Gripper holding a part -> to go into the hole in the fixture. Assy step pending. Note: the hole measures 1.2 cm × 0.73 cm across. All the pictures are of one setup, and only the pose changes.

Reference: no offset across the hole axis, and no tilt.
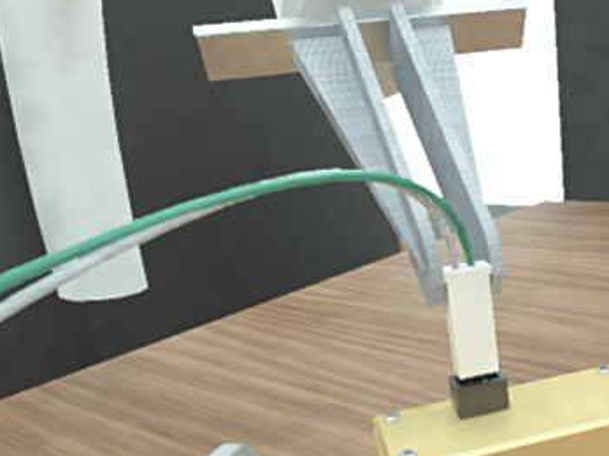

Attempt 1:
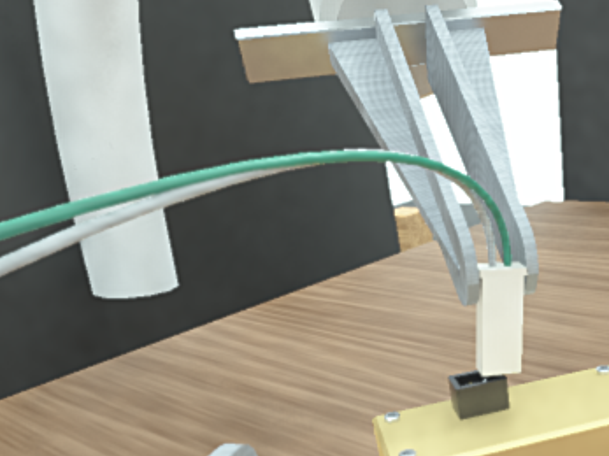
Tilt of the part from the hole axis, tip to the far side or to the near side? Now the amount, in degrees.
Near side, 2°
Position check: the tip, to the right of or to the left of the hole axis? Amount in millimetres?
Right, 6.3 mm
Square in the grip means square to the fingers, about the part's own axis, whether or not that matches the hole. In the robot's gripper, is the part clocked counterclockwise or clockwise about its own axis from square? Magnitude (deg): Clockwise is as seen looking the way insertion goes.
0°
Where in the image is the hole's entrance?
[477, 377]

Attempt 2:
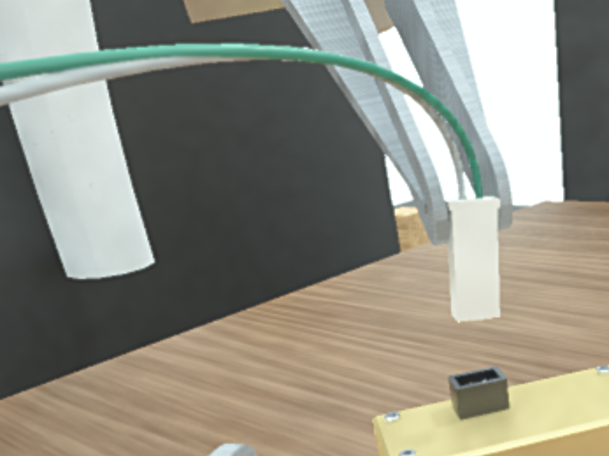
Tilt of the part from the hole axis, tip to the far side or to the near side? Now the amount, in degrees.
Near side, 3°
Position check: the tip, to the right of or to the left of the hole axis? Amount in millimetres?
Right, 1.5 mm
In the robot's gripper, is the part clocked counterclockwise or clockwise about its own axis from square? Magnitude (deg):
0°
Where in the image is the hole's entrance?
[477, 377]

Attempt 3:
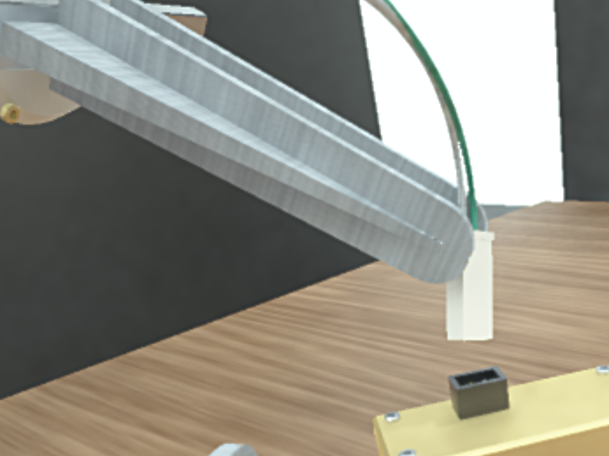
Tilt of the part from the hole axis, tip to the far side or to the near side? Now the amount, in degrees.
Near side, 19°
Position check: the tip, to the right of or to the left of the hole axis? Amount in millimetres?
Left, 0.7 mm
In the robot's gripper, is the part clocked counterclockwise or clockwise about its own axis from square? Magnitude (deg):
Clockwise, 32°
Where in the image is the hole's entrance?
[477, 377]

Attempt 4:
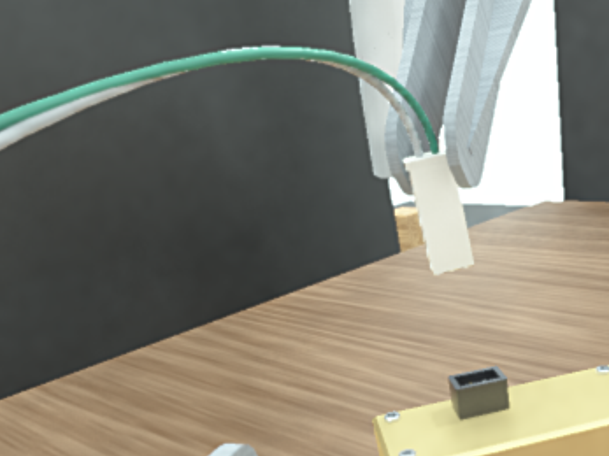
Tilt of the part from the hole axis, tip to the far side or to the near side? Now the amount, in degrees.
Far side, 3°
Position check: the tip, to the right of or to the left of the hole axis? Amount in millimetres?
Left, 3.1 mm
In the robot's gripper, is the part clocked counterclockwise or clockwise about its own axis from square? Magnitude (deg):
Counterclockwise, 28°
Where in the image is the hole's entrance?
[477, 377]

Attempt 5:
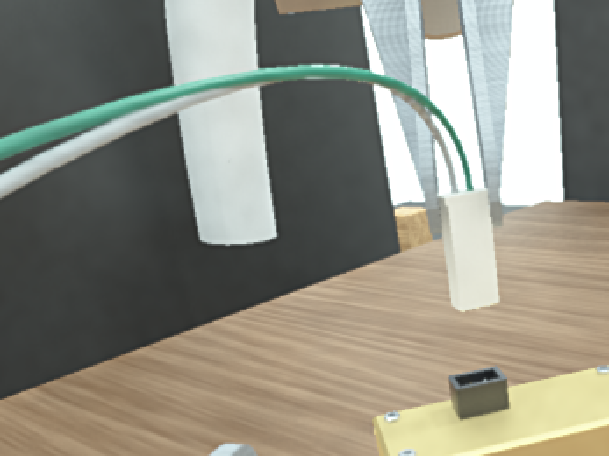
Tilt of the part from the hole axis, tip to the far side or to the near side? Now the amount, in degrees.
0°
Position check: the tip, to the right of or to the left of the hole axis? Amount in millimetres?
Right, 2.0 mm
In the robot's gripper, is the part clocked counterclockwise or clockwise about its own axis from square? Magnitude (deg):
Counterclockwise, 22°
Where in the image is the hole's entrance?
[477, 377]

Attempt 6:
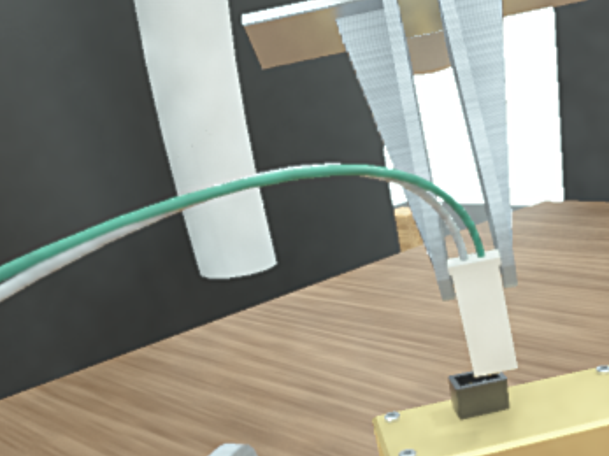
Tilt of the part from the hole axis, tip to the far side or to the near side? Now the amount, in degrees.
Far side, 1°
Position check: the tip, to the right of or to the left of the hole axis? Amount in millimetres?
Right, 5.4 mm
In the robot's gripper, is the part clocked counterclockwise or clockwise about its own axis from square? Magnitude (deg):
Clockwise, 2°
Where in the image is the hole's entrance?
[477, 377]

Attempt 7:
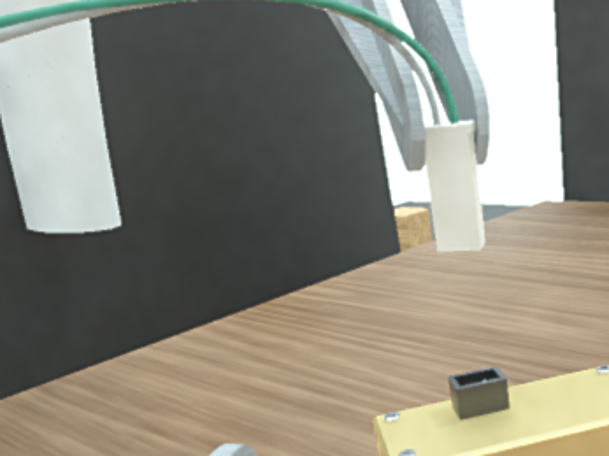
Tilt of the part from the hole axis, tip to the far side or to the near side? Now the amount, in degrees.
Far side, 2°
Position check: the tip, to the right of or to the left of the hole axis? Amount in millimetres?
Right, 0.1 mm
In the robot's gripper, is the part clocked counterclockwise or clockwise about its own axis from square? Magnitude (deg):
Clockwise, 26°
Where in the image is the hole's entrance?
[477, 377]
